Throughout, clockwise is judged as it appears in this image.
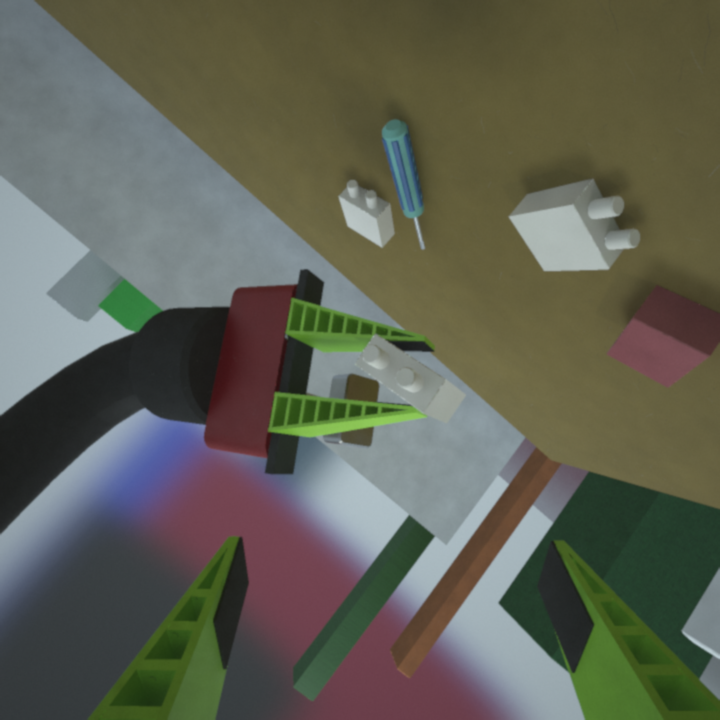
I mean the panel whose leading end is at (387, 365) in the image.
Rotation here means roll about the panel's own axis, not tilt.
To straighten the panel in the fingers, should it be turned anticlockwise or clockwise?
anticlockwise
